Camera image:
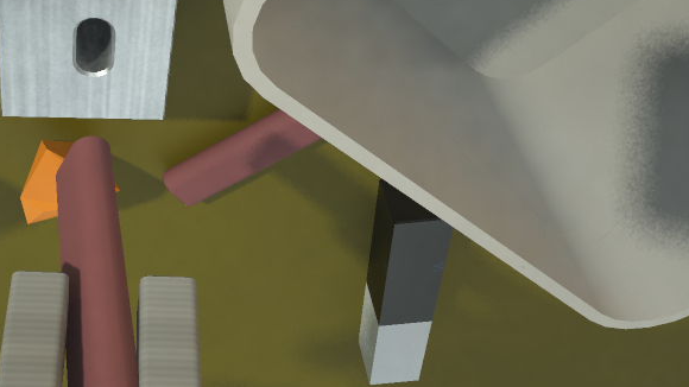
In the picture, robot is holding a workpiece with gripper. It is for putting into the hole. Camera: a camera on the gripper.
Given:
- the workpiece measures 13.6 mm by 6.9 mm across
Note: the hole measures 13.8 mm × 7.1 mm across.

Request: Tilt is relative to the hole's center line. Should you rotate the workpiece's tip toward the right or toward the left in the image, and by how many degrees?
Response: Toward the right, 5°
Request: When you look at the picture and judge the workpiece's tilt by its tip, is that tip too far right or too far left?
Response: The tip is too far left.
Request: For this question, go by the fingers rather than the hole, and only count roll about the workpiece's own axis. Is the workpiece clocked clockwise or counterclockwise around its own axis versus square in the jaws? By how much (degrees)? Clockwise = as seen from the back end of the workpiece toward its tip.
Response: Clockwise, 22 degrees
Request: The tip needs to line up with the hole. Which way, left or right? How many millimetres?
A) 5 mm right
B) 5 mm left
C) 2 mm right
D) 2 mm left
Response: C
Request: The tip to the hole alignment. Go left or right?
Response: Right
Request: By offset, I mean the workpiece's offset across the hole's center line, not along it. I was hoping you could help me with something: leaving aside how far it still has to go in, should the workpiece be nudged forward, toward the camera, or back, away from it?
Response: forward
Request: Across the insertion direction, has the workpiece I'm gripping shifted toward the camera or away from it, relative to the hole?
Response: It has shifted away from the camera.
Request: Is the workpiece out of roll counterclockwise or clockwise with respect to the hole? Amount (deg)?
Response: Clockwise, 22 degrees
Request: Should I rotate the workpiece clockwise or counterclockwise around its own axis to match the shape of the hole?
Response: Counterclockwise
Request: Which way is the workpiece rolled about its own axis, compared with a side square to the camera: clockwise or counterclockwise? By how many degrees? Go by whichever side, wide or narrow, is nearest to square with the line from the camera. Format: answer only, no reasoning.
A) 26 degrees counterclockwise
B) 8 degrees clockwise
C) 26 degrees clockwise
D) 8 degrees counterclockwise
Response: C
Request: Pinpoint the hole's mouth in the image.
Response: (93, 48)
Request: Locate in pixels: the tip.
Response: (82, 160)
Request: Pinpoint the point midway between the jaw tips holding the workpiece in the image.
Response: (103, 293)
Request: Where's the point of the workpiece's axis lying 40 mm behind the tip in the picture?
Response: (101, 370)
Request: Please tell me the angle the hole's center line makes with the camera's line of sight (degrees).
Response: 39 degrees
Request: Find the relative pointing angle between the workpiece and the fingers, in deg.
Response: 7 degrees
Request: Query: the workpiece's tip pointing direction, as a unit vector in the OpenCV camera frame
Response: [-0.14, -0.66, 0.74]
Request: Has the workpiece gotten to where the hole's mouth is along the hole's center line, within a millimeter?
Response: No
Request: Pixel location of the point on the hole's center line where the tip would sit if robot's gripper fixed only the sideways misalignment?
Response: (92, 149)
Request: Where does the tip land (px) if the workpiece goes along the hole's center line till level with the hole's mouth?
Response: (85, 59)
